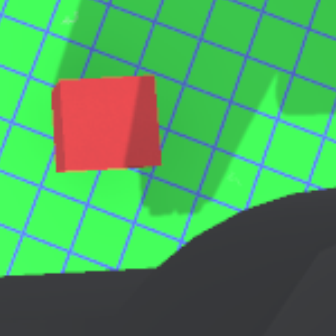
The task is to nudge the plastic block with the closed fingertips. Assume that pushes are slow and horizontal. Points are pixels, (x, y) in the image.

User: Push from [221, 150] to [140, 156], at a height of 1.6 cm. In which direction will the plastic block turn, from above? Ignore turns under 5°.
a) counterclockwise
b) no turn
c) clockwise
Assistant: c

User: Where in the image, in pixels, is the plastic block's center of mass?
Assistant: [102, 126]

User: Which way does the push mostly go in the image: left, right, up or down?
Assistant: left
